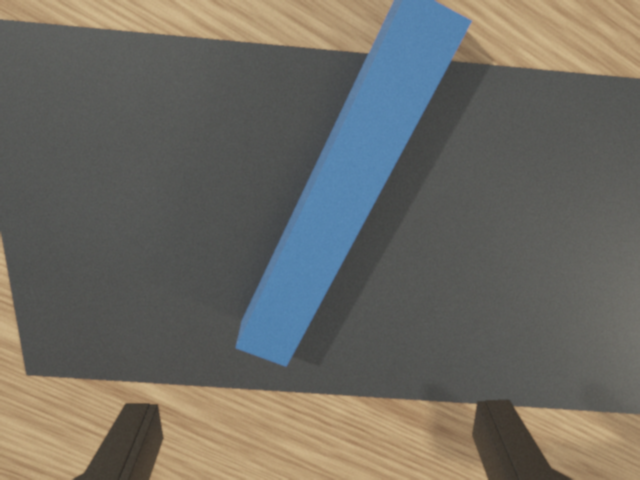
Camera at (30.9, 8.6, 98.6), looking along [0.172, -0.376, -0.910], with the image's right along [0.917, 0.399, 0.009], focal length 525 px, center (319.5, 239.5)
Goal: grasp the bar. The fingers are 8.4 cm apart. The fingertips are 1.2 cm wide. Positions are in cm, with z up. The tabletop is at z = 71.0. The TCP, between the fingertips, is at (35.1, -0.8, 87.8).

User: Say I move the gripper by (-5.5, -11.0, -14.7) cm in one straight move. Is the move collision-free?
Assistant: No

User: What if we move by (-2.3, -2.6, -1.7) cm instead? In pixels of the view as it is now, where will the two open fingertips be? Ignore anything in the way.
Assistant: (79, 417) and (352, 414)

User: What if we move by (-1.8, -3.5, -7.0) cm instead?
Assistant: (141, 343) and (345, 342)

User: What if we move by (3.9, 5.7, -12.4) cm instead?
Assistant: (353, 160) and (536, 159)
